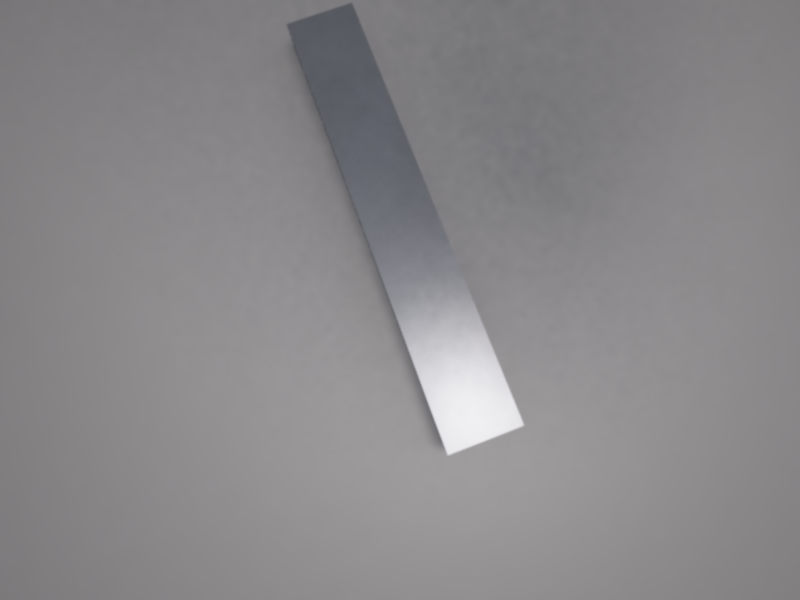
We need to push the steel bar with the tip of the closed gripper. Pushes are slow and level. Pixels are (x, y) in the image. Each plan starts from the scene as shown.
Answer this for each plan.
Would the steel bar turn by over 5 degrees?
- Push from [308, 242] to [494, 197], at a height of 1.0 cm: Yes
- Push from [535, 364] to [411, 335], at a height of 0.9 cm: Yes
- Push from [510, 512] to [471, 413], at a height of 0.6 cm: No
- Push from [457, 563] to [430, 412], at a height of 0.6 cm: No
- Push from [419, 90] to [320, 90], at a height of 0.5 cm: Yes
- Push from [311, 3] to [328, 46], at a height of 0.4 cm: No
